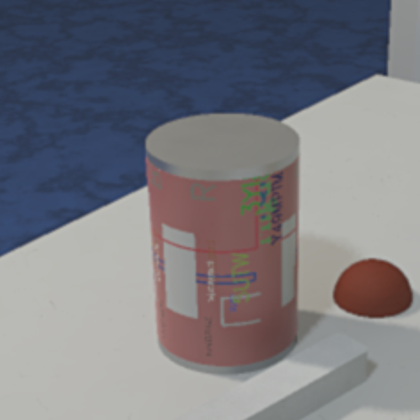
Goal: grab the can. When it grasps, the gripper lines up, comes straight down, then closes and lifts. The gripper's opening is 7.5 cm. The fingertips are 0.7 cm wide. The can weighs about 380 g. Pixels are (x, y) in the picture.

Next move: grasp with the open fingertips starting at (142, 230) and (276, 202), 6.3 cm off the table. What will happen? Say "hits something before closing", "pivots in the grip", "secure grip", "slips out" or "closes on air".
secure grip
